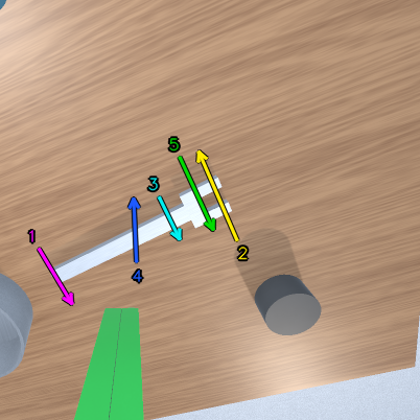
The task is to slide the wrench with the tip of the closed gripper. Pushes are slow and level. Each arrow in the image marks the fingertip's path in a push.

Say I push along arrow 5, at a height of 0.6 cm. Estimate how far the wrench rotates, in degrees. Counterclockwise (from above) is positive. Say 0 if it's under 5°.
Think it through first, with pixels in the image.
The push goes from [179, 157] to [213, 229].
In the image, it goes mostly down.
The center of mass is at [140, 234].
The push's line passes right of the center of mass.
Pushing down, right of the center of mass, turns it clockwise.
Answer: -24
